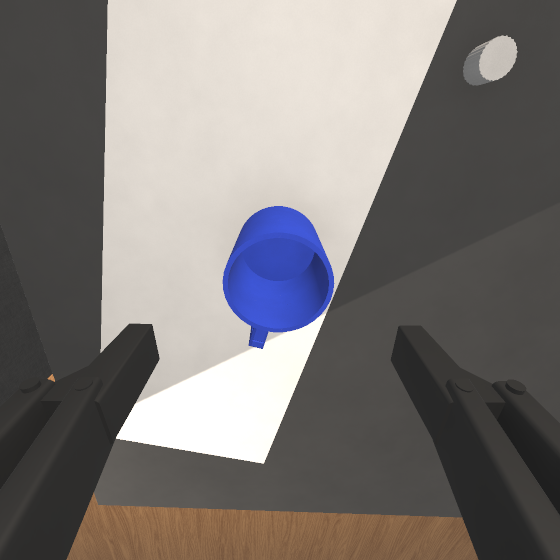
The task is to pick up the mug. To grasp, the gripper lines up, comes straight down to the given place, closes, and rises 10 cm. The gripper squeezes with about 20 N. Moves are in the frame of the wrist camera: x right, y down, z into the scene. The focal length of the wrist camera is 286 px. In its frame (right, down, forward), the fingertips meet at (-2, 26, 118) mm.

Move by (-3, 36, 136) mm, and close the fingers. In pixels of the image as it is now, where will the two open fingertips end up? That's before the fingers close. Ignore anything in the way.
(218, 349) and (329, 349)

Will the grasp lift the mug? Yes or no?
No
